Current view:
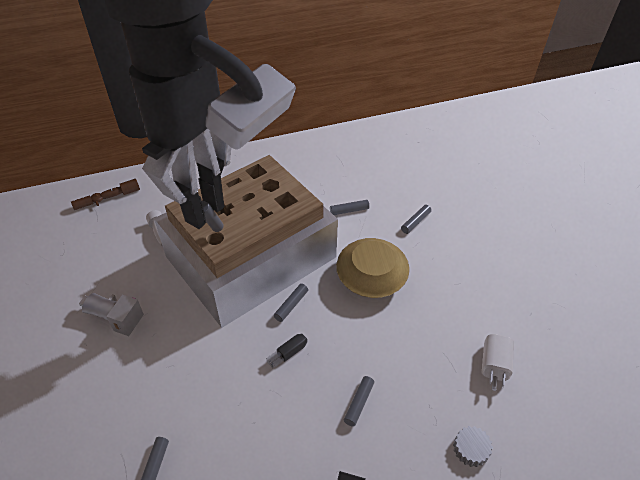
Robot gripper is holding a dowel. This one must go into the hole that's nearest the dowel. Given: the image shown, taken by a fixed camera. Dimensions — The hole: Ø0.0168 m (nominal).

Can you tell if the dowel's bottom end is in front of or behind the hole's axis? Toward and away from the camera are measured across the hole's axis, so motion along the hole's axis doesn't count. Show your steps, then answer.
Tip at (217, 226), hole at (214, 238)
Gap along the axis ≈ 12.9 mm
Pushed straight in, it lands at (219, 234)
Its miss has a component of 2.9 px away from the viewer
Scale that way ≈ 0.7 px/mm
Offset = 2.9 / 0.7 = 4.1 mm
Answer: Behind

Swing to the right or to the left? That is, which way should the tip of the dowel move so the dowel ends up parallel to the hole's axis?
Left

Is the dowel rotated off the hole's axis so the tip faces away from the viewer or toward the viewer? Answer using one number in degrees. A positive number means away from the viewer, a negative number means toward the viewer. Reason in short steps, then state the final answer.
Tip at (217, 226)
30 mm back along its center line: (209, 215)
If it were straight, that would be at (213, 206)
The difference has a component of 6.4 px toward the viewer
At about 0.71 px/mm, that's 6.4 / 0.71 = 9.0 mm
Its top leans asin(9.0 / 30) = 17° that way, so its tip points away from the viewer
Answer: +17

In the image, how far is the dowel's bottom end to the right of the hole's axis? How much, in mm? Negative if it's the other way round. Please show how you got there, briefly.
Tip at (217, 226), hole at (214, 238)
Gap along the axis ≈ 12.9 mm
Pushed straight in, it lands at (219, 234)
Its miss has a component of 5.0 px to the right
Scale that way ≈ 0.95 px/mm
Offset = 5.0 / 0.95 = 5.3 mm
Answer: +5.3
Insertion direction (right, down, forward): [-0.01, 0.65, 0.76]
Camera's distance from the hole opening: 60.8 cm
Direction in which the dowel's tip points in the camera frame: [0.11, 0.35, 0.93]
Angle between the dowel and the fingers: 21°
